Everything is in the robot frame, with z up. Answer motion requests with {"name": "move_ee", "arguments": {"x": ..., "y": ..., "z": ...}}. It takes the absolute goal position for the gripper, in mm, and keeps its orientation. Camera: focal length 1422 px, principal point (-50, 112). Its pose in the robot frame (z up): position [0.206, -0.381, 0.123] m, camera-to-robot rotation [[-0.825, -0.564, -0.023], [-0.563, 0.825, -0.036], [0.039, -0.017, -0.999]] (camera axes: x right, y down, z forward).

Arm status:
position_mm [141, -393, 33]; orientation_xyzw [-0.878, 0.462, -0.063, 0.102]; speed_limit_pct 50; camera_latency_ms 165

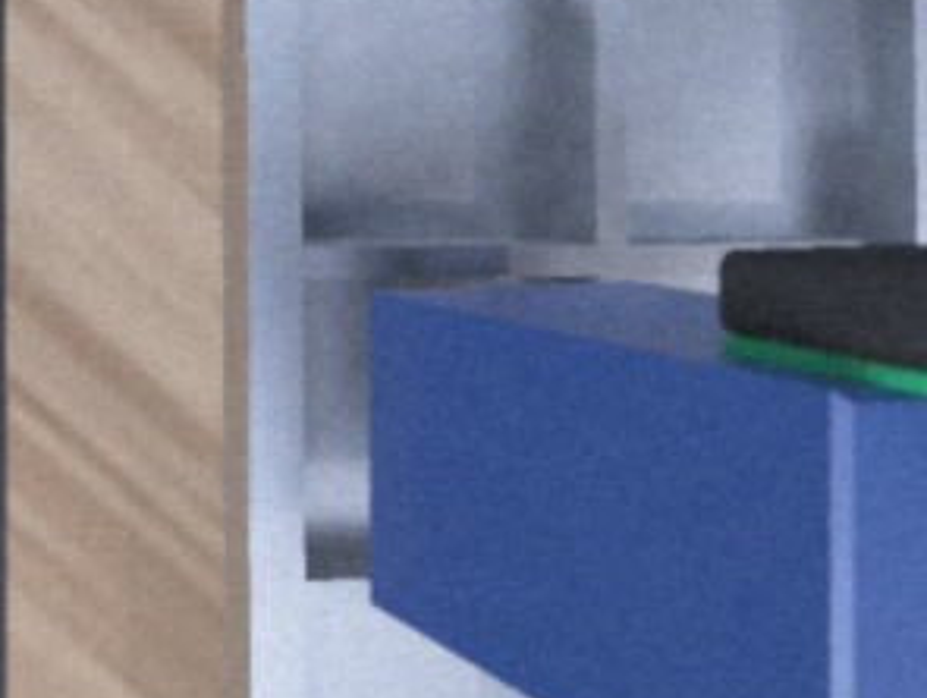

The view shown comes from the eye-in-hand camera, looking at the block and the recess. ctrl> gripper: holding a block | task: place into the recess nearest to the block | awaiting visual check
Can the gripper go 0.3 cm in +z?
{"name": "move_ee", "arguments": {"x": 141, "y": -393, "z": 36}}
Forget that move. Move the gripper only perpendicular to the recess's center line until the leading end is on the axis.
{"name": "move_ee", "arguments": {"x": 140, "y": -392, "z": 33}}
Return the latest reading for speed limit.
50%
